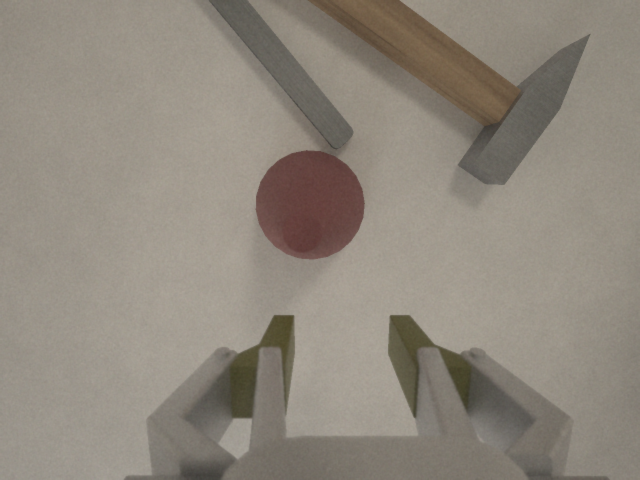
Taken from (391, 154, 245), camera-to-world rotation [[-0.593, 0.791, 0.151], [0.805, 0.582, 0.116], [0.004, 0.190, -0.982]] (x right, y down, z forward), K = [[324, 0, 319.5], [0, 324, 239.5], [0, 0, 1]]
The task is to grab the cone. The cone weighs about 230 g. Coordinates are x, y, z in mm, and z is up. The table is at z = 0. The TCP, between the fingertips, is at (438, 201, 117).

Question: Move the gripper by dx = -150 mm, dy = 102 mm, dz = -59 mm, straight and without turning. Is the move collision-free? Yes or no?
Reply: Yes

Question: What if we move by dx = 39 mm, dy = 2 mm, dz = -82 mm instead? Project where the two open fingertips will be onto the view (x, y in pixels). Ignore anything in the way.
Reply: (273, 321) and (330, 321)

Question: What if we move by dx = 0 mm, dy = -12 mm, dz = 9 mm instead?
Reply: (268, 328) and (369, 328)

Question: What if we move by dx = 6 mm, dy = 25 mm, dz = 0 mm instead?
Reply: (332, 375) and (424, 375)
